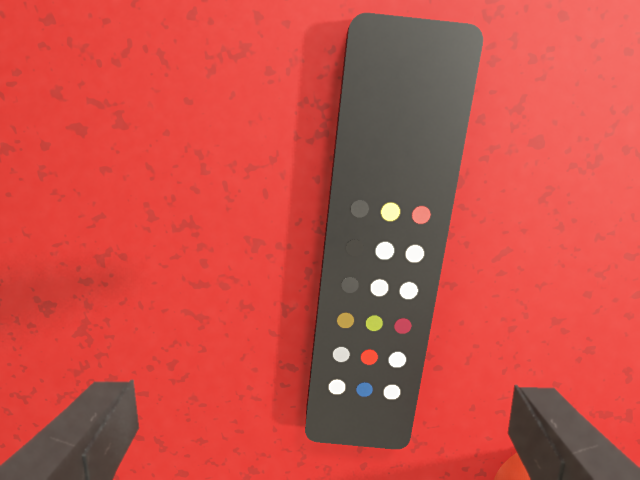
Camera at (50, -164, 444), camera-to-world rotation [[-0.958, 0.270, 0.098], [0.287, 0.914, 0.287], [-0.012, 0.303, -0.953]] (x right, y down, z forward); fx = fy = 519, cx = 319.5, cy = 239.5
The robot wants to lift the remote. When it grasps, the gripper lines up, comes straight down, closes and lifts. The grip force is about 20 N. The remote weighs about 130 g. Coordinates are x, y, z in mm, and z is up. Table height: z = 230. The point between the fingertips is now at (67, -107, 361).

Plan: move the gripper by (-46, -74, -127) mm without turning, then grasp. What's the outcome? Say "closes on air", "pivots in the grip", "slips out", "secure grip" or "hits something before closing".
slips out
